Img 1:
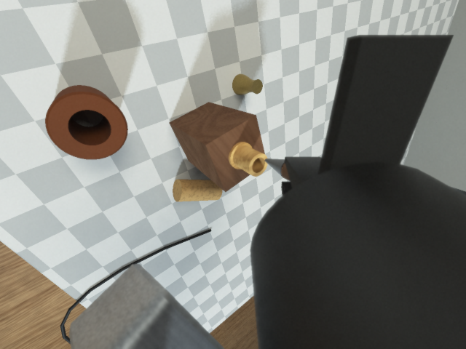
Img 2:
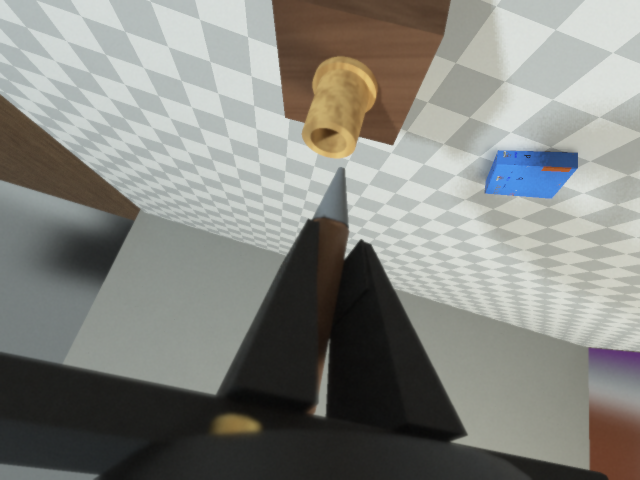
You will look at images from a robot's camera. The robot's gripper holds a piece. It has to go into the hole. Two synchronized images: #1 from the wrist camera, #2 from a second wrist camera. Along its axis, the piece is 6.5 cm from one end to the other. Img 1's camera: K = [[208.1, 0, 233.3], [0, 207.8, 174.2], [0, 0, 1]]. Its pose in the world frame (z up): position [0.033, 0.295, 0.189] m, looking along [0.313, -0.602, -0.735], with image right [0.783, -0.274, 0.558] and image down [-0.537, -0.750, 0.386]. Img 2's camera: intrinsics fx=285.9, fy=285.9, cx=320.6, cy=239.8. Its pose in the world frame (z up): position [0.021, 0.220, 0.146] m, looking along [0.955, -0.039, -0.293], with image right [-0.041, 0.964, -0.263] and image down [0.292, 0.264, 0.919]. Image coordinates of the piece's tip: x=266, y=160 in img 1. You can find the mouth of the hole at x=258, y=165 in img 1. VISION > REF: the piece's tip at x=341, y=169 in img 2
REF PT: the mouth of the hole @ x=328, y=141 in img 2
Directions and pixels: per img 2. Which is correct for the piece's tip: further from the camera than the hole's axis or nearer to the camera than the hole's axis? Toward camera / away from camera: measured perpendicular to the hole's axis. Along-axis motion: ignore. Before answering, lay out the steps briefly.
Img 2: tip at x=341, y=169, hole at x=328, y=141
Img 1: tip at x=266, y=160, hole at x=258, y=165
Let g be the gap along the axis, d the offset away from img 2's camera, and s the offset to the right in img 2
s ≈ 6.1 mm
In img 2 it looks 6.2 mm out along the axis: 0.81 g + 0.58 d - 0.02 s = 6.2
In img 1 it looks -5.1 mm across the axis (down is positive): -0.76 d - 0.65 s = -5.1
Solving: g = 6.7 mm, d = 1.5 mm
So: Further
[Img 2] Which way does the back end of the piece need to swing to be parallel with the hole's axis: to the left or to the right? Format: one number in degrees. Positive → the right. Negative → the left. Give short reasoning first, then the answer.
Tip at x=341, y=169
30 mm back along its center line: x=321, y=267
If it were straight, that would be at x=314, y=265
The difference has a component of 7.2 px to the right
At about 3.77 px/mm, that's 7.2 / 3.77 = 1.9 mm
Its back end leans asin(1.9 / 30) = 4° that way, so its tip points to the left
So: -4
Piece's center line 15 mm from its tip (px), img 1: x=283, y=167
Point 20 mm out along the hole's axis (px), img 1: x=280, y=177
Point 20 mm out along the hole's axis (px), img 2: x=309, y=200
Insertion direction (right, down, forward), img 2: [0.26, -0.92, 0.29]
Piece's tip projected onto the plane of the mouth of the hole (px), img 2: x=347, y=150
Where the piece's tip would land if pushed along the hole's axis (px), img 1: x=259, y=156
